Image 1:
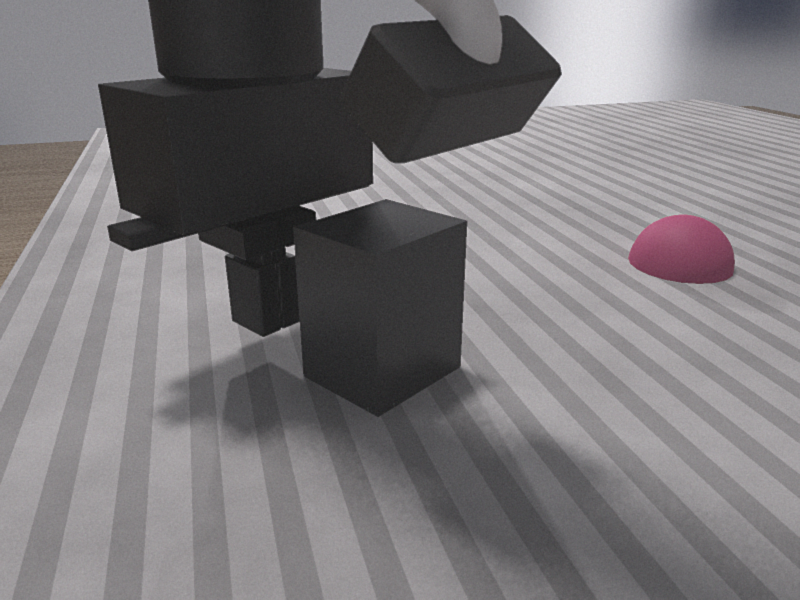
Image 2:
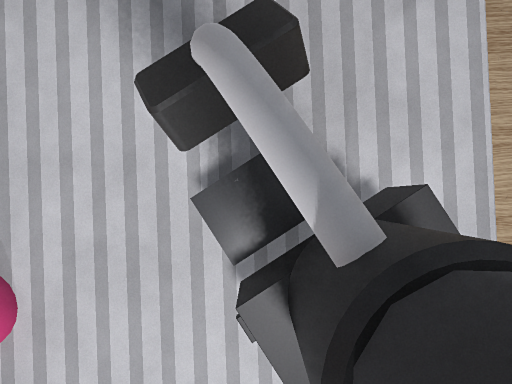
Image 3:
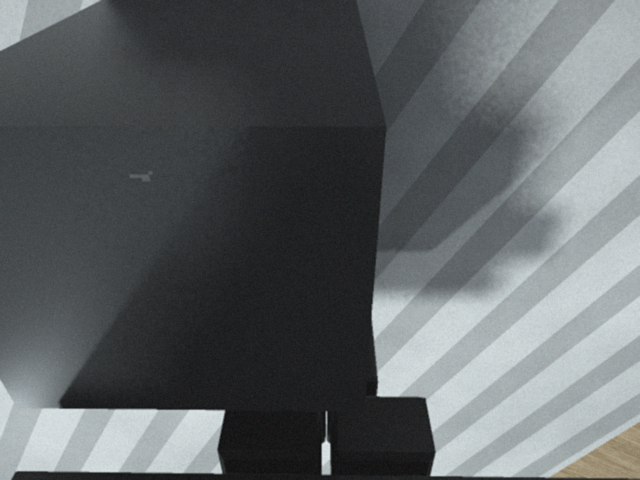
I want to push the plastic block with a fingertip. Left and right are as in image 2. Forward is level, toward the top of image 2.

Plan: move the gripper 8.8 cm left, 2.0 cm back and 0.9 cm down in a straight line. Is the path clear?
No
